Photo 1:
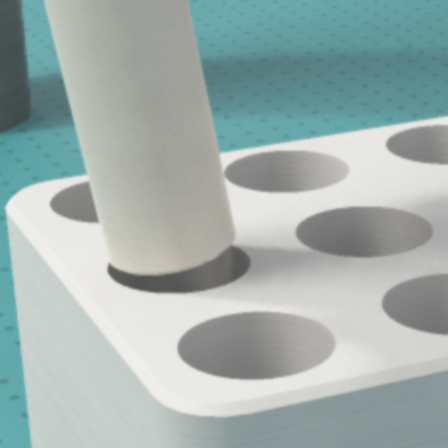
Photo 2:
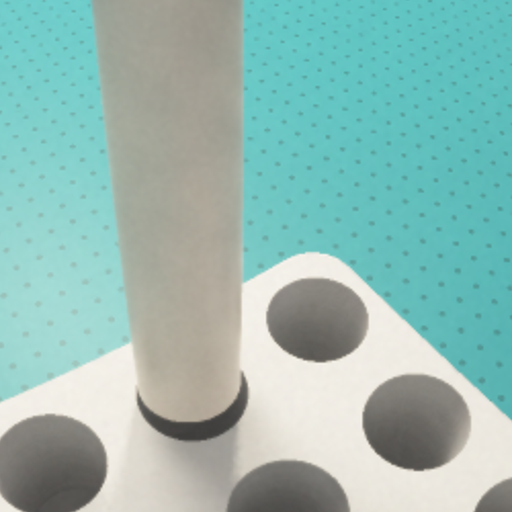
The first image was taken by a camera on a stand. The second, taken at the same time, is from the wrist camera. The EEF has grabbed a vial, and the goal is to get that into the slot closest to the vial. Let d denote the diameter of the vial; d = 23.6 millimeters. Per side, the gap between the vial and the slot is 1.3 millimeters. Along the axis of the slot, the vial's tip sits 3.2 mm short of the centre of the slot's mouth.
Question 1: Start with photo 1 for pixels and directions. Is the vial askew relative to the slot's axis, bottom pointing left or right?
right

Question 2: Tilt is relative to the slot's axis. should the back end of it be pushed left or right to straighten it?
right
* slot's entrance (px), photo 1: (179, 264)
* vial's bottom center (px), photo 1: (173, 250)
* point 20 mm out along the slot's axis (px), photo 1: (172, 160)
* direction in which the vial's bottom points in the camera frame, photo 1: [0.18, 0.86, 0.47]
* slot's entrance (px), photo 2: (192, 392)
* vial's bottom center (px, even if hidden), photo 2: (189, 383)
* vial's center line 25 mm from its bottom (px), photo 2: (184, 315)
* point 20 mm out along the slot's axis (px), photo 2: (192, 351)
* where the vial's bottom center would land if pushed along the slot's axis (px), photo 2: (189, 389)
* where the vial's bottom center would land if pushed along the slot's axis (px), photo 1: (174, 266)

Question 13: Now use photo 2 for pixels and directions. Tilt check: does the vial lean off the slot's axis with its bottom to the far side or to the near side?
near side

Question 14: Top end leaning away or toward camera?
away

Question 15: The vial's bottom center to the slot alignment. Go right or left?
right

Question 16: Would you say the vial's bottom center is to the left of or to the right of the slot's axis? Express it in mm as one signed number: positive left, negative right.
0.8

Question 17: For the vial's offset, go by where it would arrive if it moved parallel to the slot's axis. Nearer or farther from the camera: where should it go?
nearer

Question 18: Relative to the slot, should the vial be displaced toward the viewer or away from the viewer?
Toward the viewer
